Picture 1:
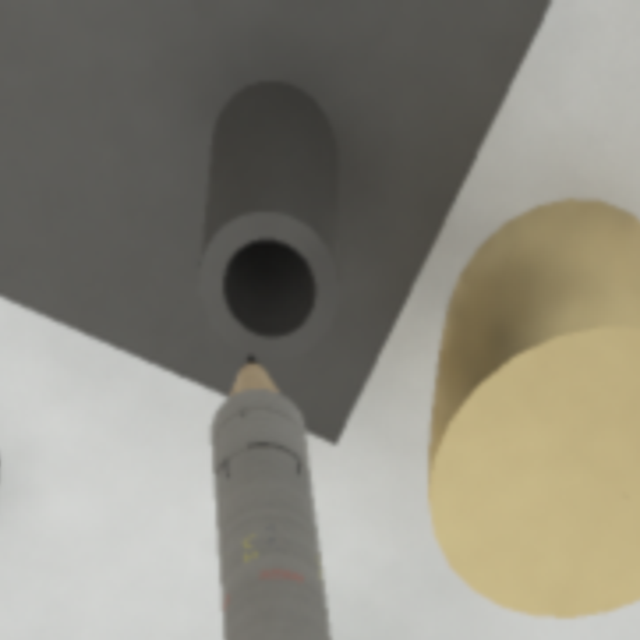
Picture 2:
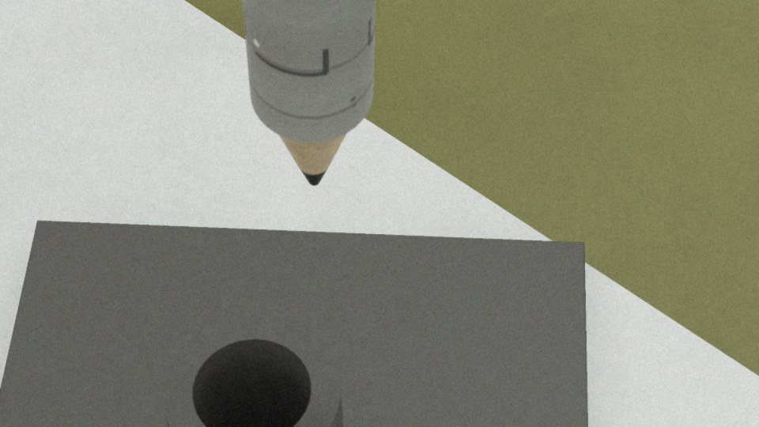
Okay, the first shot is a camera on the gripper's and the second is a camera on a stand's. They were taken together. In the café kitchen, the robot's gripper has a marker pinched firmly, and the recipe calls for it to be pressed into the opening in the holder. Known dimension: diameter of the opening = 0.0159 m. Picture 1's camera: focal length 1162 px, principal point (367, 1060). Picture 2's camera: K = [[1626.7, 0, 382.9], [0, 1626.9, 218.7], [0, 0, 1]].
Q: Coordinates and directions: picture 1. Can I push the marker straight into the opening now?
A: No. Tilt the marker's rear end 4.8° left, pivoting on its leading end. Shift the marker 2 mm right and 11 mm farther from the camera. Then guide it straight in.
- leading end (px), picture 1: (251, 359)
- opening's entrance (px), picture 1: (269, 289)
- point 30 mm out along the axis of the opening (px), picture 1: (265, 395)
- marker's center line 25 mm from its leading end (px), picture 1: (261, 467)
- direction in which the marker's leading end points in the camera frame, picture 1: [-0.10, -0.87, 0.48]
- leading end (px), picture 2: (314, 181)
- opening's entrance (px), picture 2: (251, 390)
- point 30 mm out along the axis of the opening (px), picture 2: (232, 265)
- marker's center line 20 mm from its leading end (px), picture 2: (311, 79)
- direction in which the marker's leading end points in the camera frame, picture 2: [-0.02, 0.51, 0.86]
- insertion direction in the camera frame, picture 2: [0.01, 0.58, 0.81]
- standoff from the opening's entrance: 40 mm
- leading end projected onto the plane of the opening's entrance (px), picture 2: (327, 355)
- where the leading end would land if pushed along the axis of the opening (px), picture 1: (258, 216)
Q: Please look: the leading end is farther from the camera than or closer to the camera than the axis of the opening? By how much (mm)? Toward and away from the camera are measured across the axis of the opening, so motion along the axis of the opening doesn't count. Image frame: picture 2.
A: 4 mm farther
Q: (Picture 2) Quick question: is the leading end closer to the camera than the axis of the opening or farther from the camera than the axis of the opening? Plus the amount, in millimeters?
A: 4 mm farther
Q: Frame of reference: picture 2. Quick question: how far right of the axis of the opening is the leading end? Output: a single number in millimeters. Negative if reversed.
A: +11
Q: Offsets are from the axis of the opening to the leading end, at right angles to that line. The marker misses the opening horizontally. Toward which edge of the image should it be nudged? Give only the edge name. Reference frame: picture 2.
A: left
